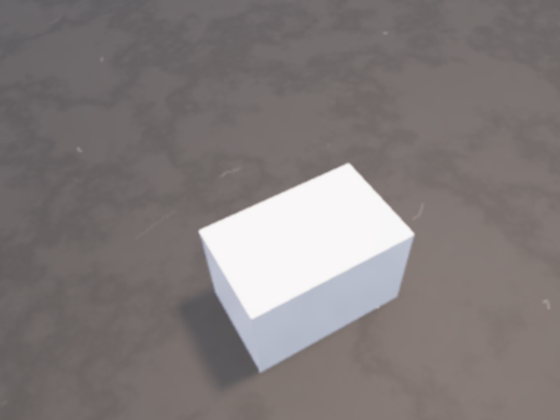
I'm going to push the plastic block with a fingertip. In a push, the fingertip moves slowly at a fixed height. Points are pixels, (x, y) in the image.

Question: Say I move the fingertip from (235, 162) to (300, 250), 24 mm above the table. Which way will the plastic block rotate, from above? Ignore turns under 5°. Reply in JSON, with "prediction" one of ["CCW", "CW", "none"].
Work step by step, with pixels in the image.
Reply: In the image, it goes mostly down.
The center of mass is at (305, 266). Projected to the push's height, it's at (305, 257).
The push's line passes through the center of mass.
Pushing down, through the center of mass, slides it with almost no turn.
Answer: {"prediction": "none"}
